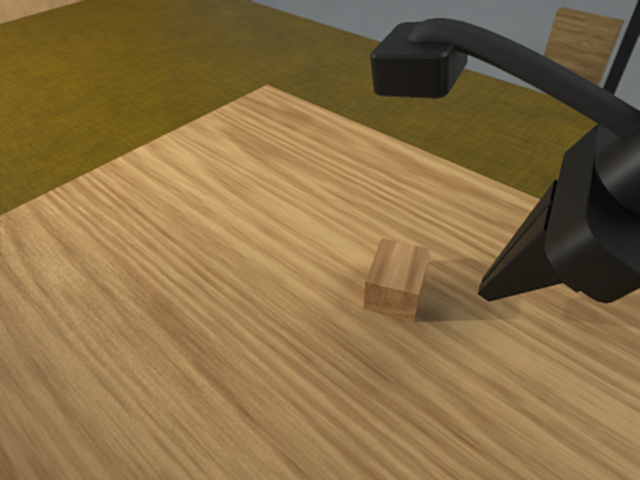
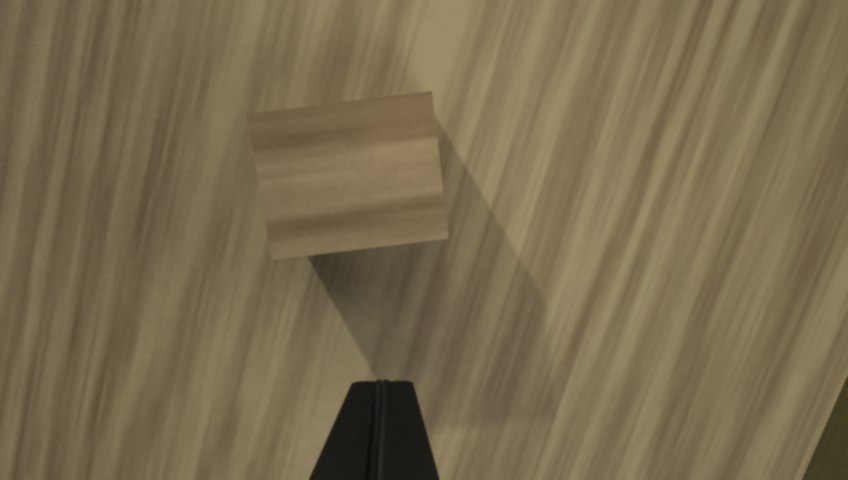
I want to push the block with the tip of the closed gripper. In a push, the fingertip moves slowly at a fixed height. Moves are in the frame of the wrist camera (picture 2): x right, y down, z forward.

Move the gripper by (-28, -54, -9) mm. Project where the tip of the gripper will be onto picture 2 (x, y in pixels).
(276, 199)

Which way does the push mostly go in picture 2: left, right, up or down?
up

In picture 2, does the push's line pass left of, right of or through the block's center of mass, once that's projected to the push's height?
Left of it

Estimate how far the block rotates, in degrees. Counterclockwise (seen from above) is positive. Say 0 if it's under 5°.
-33
